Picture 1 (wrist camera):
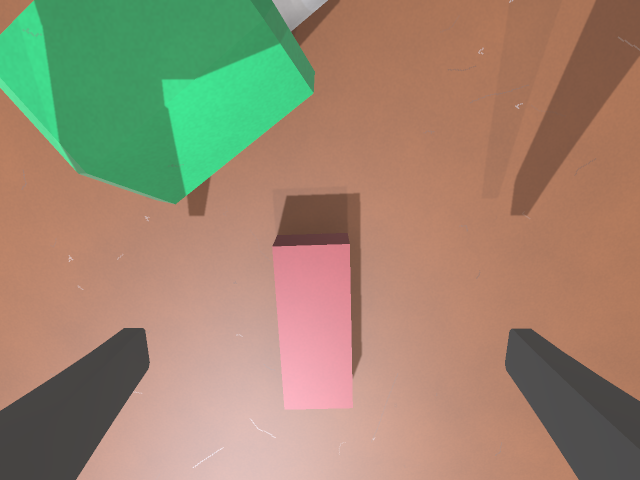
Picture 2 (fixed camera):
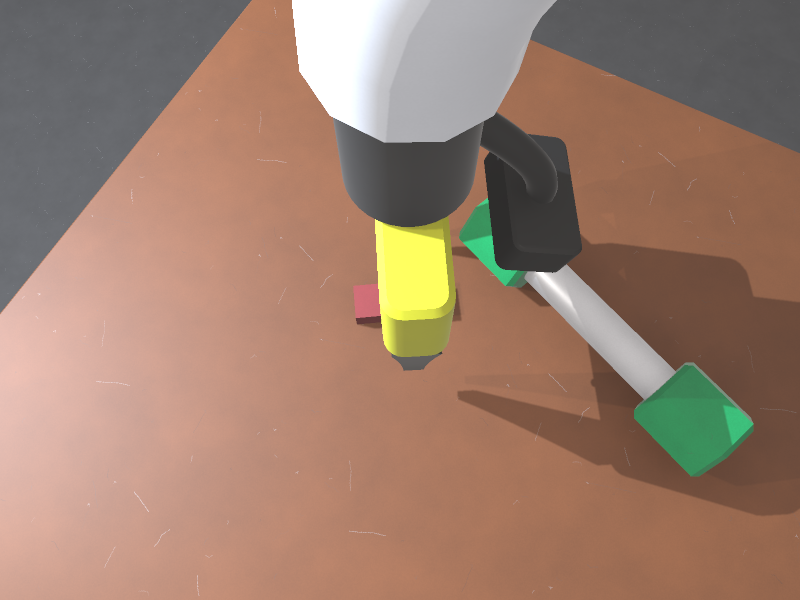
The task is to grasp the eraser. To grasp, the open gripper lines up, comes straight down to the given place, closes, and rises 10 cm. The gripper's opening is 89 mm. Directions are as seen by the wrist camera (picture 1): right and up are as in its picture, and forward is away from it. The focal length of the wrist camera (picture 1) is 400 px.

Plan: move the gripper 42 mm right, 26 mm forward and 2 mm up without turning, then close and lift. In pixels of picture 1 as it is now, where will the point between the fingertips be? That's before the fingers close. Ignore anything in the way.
(460, 319)

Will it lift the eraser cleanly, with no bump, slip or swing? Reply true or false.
false
